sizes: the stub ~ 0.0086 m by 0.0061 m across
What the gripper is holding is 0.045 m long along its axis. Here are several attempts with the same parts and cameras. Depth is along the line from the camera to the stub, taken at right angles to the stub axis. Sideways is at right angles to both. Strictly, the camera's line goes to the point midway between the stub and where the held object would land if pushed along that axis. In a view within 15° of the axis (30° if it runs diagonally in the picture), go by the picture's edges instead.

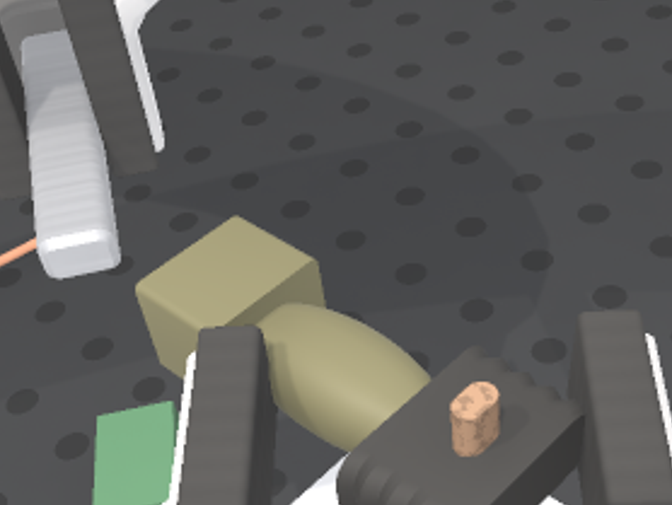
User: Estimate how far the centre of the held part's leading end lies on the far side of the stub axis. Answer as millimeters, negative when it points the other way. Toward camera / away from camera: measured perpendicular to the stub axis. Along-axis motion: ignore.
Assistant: -0.9

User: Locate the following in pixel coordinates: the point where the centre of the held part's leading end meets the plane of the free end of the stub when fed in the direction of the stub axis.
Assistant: (188, 240)

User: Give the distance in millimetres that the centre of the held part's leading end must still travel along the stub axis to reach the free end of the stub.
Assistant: 8.4 mm

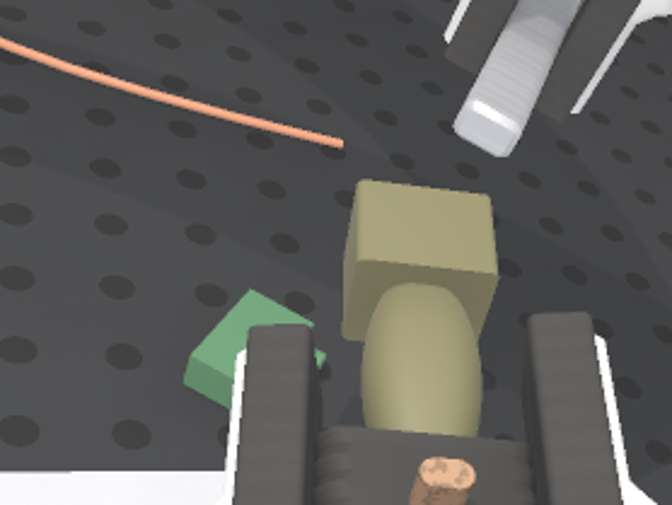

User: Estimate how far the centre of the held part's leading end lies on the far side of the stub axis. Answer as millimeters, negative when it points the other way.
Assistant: -3.5

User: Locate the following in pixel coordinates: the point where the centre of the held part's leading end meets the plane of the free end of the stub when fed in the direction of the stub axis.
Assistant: (479, 102)

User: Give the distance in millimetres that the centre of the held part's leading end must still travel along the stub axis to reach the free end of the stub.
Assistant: 28.5 mm

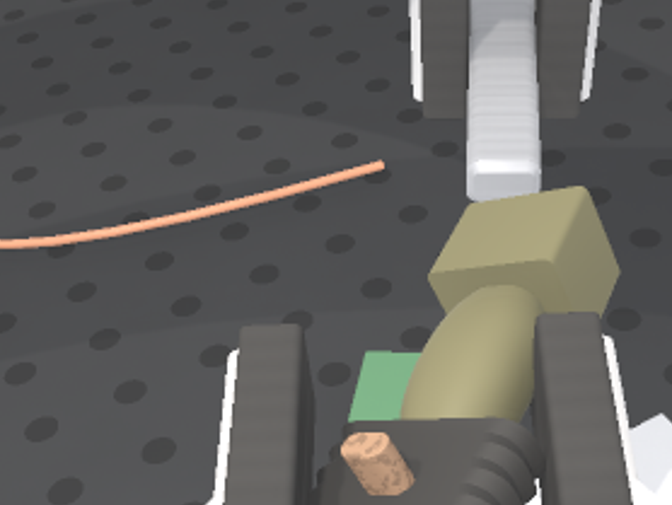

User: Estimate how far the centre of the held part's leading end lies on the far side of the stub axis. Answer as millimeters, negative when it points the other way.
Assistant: +0.8

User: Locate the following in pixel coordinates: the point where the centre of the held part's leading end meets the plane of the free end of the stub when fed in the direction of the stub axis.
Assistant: (541, 190)

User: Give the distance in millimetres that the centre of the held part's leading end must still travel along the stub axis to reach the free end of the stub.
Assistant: 8.1 mm

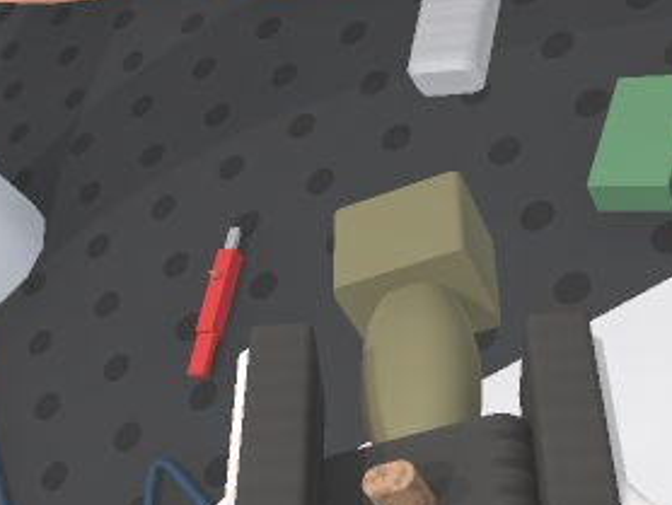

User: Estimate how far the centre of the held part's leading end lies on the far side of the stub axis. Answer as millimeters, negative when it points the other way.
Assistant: 0.0

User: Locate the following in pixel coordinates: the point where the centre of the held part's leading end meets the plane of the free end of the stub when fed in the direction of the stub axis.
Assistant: (444, 83)

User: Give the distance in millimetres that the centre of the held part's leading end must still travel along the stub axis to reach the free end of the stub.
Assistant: 19.3 mm

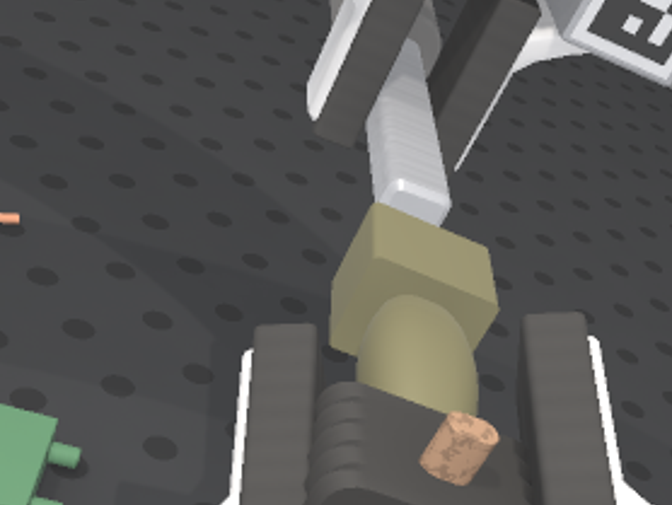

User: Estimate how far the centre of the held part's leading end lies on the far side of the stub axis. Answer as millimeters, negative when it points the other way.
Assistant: +0.2

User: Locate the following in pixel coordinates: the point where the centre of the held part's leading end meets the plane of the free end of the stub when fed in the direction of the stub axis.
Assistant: (401, 214)

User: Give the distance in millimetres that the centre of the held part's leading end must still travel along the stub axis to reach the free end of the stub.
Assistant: 10.6 mm

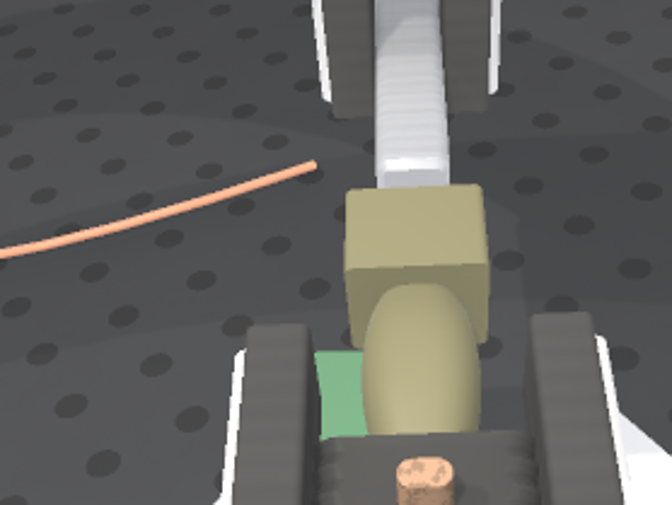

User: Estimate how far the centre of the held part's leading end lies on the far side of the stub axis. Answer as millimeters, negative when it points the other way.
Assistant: 0.0

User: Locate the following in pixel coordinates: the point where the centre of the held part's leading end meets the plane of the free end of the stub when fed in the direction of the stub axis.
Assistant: (413, 184)

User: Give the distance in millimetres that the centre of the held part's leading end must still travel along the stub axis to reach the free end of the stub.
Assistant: 7.4 mm

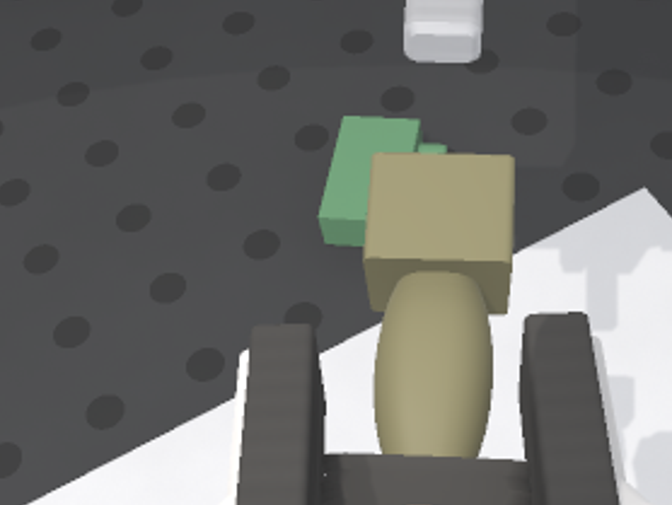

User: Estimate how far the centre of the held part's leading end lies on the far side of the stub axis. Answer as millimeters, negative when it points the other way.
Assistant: +2.7

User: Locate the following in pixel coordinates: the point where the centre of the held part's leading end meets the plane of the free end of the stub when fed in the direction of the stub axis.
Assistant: (450, 66)

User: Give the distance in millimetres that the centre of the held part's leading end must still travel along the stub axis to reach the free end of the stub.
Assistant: 16.1 mm

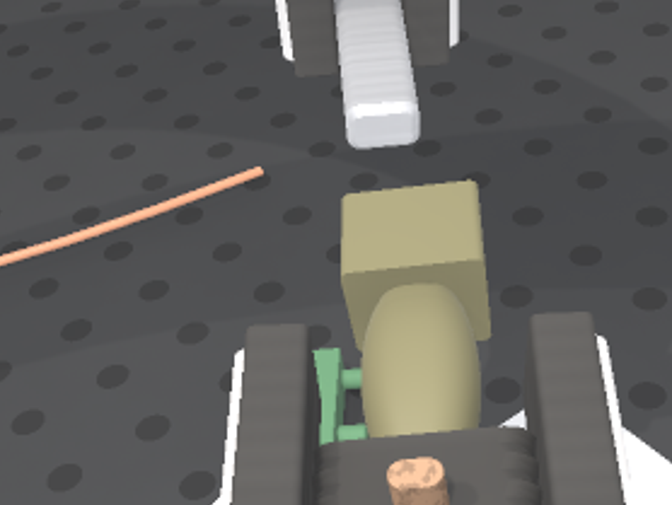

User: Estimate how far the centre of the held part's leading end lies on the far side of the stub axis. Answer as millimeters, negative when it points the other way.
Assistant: +4.3

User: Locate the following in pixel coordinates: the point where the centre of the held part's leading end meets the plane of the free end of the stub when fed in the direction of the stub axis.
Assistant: (404, 157)

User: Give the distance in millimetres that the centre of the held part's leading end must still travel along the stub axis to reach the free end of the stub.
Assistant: 12.5 mm
